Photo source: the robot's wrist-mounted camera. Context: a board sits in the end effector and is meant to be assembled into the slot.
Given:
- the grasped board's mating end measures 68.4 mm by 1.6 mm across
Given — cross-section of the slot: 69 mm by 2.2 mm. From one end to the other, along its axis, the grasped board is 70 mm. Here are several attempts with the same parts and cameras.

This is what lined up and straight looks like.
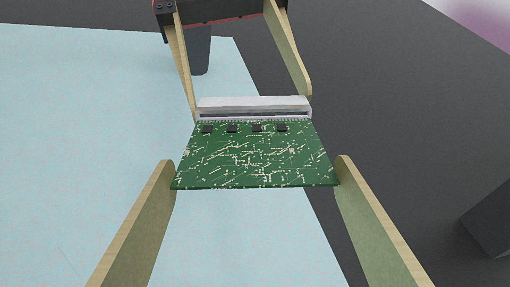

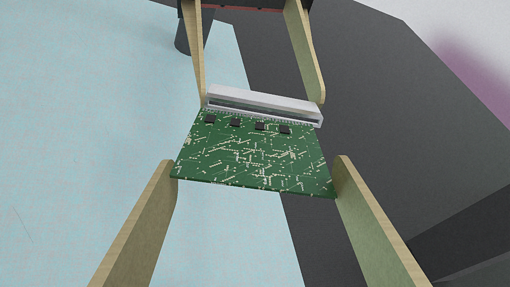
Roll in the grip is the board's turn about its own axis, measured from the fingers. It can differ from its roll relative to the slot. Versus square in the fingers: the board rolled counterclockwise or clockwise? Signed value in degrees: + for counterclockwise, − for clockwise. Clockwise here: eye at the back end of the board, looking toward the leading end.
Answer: -10
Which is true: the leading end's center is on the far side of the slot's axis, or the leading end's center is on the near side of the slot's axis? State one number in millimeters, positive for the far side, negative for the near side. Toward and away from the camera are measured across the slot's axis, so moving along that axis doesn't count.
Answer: 0.7
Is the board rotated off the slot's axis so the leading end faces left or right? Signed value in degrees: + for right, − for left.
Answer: 2
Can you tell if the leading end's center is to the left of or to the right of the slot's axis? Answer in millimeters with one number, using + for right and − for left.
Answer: -4.8
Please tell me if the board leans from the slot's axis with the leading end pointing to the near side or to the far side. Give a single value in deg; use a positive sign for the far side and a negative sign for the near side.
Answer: -1
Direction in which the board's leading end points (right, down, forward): [0.02, -0.49, 0.87]
